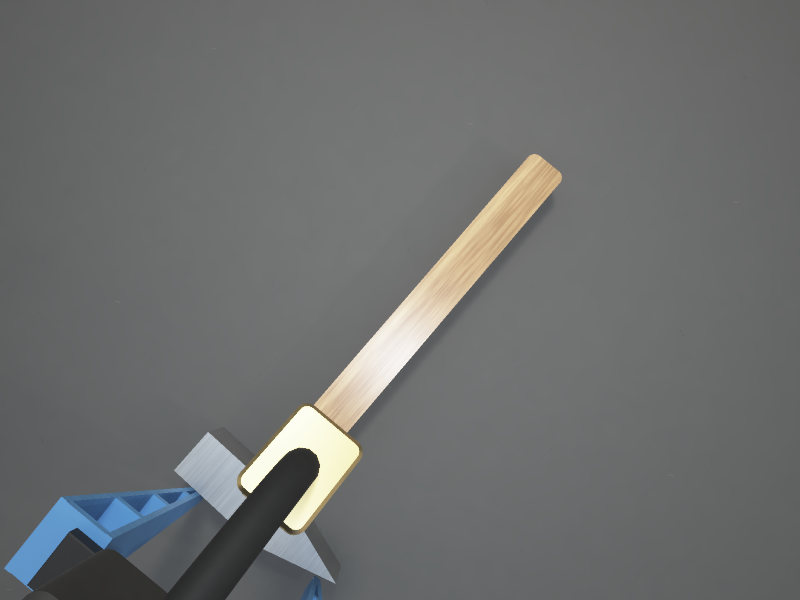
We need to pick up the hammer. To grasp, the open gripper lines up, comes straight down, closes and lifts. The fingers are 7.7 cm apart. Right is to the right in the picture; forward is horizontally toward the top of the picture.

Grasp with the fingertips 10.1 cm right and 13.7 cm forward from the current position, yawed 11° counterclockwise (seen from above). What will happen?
It swings in the fingers, since they grip too far from its center of mass.
